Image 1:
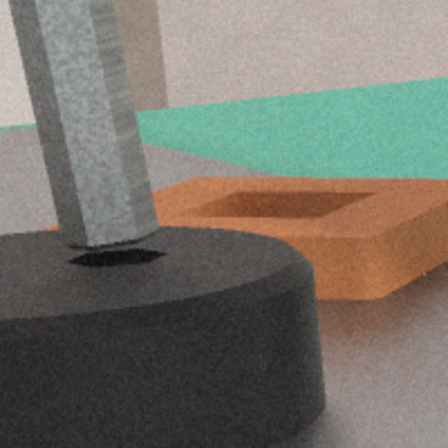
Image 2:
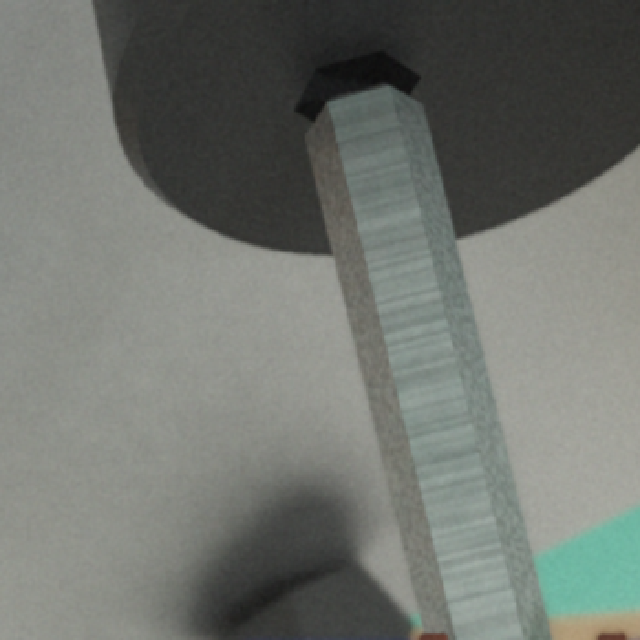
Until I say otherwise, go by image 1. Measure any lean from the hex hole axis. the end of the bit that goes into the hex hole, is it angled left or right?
right
